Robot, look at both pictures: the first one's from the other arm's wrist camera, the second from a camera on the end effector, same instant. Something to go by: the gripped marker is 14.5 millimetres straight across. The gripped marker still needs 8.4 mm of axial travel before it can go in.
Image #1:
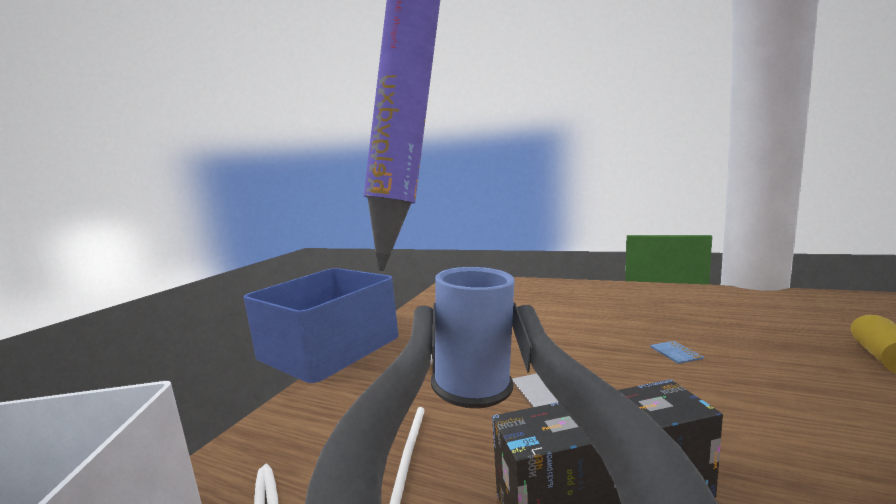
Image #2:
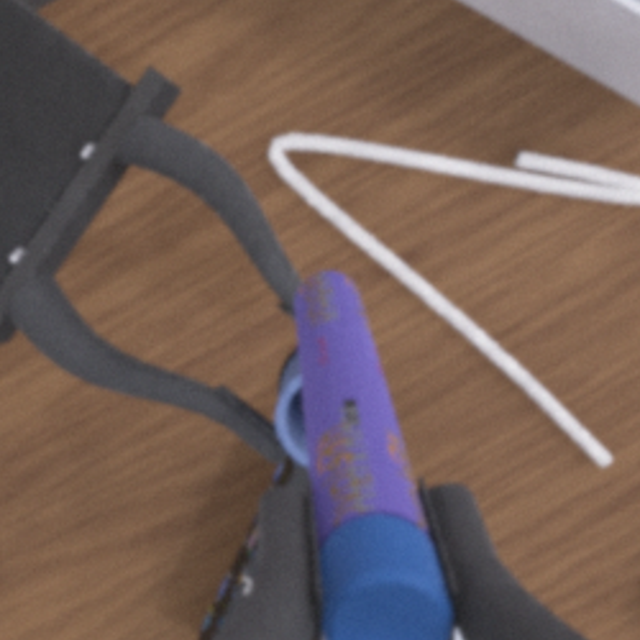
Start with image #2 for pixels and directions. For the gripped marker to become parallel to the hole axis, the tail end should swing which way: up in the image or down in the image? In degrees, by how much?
Up, 11 deg
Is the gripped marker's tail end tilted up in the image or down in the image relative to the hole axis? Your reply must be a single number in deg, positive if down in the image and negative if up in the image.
11
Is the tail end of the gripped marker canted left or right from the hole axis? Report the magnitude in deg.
Right, 4 deg
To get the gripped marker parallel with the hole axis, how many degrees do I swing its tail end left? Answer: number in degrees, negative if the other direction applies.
4
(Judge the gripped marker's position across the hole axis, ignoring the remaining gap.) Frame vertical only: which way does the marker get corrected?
Toward the bottom
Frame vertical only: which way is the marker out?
Toward the top
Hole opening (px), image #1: [474, 276]
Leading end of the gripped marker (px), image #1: [381, 270]
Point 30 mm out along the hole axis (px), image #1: [477, 189]
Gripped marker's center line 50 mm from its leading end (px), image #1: [402, 93]
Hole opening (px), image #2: [329, 419]
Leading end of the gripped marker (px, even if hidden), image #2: [322, 276]
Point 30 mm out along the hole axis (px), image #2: [329, 452]
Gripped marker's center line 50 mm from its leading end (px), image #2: [336, 351]
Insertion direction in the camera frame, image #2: [0.07, -0.16, 0.98]
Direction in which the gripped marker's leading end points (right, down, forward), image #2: [0.01, -0.35, 0.94]
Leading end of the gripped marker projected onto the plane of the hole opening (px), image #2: [322, 272]
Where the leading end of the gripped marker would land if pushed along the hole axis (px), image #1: [381, 298]
